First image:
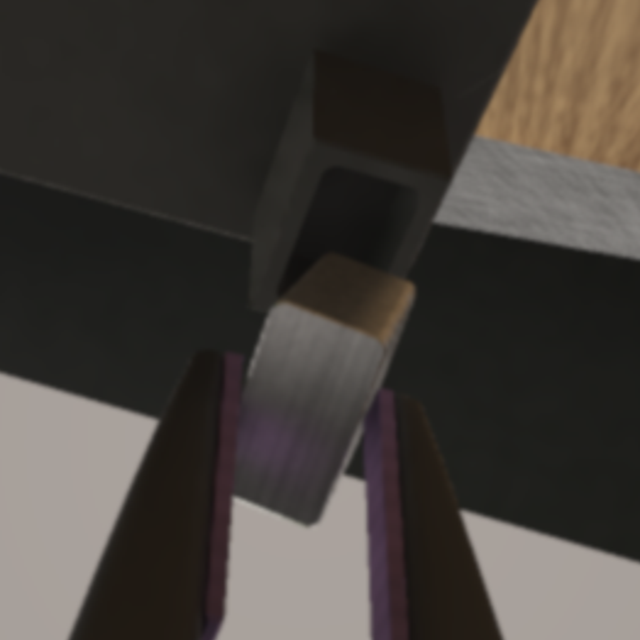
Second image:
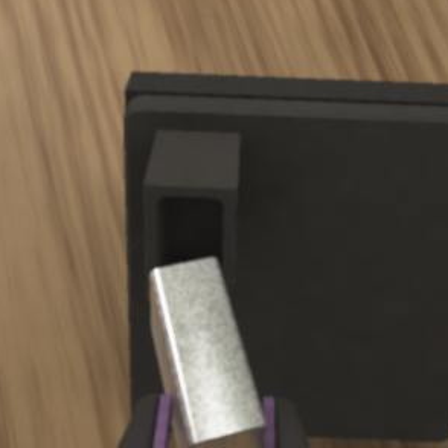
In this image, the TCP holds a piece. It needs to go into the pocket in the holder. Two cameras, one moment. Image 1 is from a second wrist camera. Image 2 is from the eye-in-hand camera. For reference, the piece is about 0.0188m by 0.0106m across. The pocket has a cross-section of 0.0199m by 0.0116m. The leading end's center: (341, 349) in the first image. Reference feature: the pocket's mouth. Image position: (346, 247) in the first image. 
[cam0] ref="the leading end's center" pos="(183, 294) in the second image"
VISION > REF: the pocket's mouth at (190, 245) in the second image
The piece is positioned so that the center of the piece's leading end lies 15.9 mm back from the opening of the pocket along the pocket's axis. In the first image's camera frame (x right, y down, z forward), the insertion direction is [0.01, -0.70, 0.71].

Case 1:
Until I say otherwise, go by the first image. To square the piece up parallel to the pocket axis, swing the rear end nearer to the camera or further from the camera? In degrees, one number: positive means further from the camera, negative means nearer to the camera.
+27

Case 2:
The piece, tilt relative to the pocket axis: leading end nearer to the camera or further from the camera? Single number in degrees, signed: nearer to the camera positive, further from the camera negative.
-27

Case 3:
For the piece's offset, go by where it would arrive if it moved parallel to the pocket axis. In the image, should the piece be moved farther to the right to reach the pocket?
Yes

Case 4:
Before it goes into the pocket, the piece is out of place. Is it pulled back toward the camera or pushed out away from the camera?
Pushed out

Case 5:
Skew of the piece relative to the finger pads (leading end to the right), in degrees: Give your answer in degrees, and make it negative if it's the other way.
+17
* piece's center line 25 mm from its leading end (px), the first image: (298, 414)
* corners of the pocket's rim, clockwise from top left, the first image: (326, 162), (425, 191), (364, 324), (272, 300)
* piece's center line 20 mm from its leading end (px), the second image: (214, 418)
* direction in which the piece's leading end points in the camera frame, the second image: [-0.27, -0.69, 0.67]
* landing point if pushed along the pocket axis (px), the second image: (190, 236)
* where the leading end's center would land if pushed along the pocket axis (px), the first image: (339, 260)

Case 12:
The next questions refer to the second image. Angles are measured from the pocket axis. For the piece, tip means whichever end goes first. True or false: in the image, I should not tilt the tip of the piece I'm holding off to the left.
True

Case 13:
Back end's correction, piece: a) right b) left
b

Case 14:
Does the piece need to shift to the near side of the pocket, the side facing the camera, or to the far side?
far
